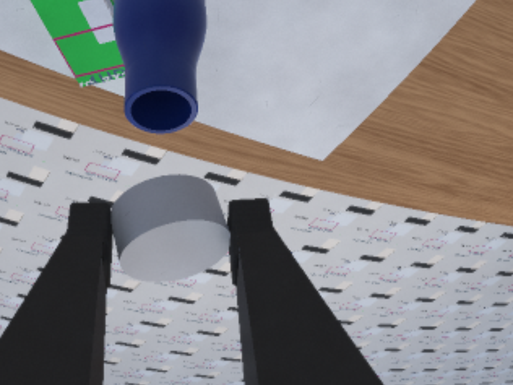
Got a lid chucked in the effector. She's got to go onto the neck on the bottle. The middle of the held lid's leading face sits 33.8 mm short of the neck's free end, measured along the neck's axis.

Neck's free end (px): [161, 111]
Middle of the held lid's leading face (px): [163, 207]
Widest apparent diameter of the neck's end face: 71 px
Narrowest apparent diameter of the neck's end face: 47 px
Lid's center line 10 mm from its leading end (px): [173, 241]
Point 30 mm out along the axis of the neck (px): [162, 200]
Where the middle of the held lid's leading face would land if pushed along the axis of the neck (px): [161, 105]
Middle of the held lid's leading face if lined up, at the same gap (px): [162, 213]

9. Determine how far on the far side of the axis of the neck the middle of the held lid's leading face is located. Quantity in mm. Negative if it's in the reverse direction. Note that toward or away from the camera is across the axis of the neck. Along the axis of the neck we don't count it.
-2.3

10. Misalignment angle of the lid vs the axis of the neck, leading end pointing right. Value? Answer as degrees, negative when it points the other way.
-11.7

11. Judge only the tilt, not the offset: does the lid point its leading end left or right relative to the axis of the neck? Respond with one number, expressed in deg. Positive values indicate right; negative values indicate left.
-11.7
